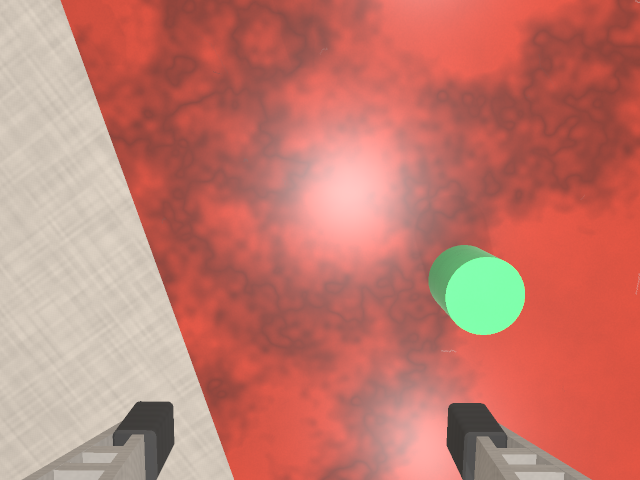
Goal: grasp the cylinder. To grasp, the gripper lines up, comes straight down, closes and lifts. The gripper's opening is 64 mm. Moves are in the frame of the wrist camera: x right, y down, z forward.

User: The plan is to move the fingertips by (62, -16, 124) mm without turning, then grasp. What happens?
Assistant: It's held firmly, and lifts cleanly.
